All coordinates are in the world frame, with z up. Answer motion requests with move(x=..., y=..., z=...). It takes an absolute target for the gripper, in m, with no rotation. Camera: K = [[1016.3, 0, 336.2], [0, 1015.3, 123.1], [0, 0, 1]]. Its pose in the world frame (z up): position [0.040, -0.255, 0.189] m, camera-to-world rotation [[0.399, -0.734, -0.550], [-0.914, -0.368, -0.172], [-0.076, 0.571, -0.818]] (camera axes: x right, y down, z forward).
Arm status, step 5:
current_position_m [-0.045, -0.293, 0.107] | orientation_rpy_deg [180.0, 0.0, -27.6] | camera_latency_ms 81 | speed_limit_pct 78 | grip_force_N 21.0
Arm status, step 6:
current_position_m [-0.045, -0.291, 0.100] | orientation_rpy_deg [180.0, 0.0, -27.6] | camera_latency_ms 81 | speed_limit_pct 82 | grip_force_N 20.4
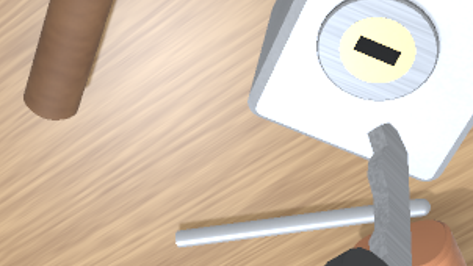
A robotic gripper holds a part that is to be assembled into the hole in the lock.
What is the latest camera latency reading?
81 ms
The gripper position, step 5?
[-0.045, -0.293, 0.107]
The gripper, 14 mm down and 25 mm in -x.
move(x=-0.070, y=-0.291, z=0.086)
